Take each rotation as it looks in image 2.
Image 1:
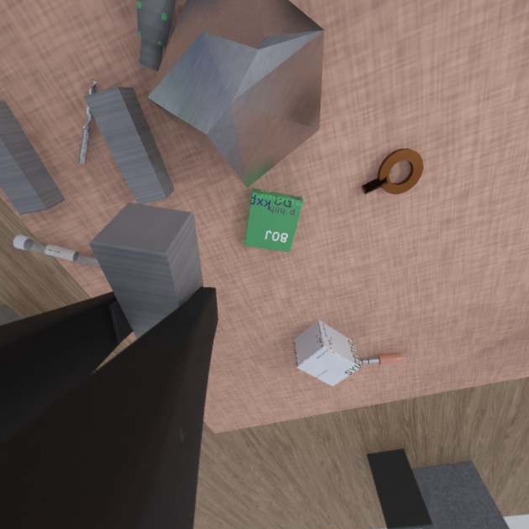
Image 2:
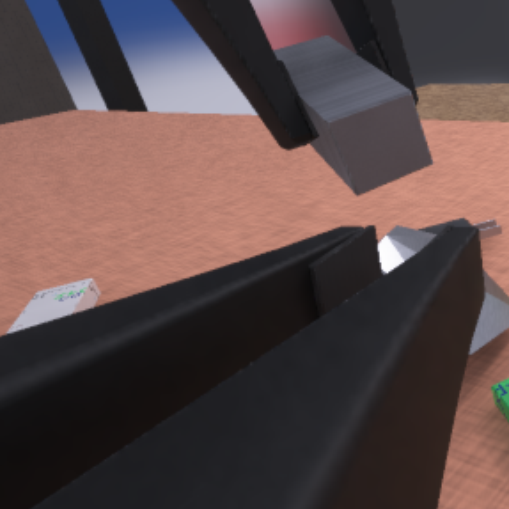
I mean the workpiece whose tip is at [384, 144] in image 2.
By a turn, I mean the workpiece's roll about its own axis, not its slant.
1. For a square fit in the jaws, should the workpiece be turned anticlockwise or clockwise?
clockwise
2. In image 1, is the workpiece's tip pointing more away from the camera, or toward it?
away
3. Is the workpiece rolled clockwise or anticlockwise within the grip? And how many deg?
anticlockwise, 5.6°
